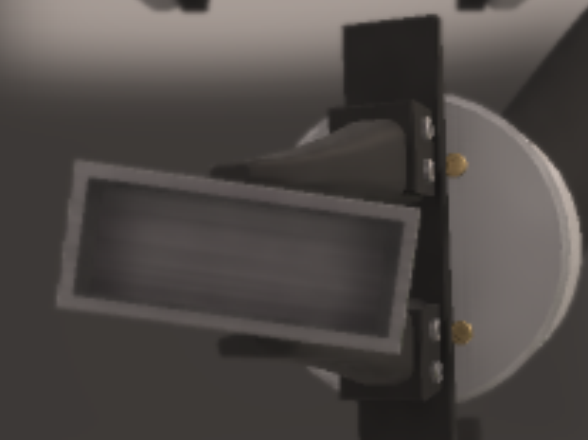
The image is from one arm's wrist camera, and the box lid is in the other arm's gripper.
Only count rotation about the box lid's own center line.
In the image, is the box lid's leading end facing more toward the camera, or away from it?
toward
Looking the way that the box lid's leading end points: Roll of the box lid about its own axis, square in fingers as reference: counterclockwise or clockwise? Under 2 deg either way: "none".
counterclockwise
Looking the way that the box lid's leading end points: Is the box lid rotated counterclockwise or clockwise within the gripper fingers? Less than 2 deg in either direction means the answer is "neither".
counterclockwise
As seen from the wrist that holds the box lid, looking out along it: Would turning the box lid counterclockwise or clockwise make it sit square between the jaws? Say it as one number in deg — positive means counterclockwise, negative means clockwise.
-10
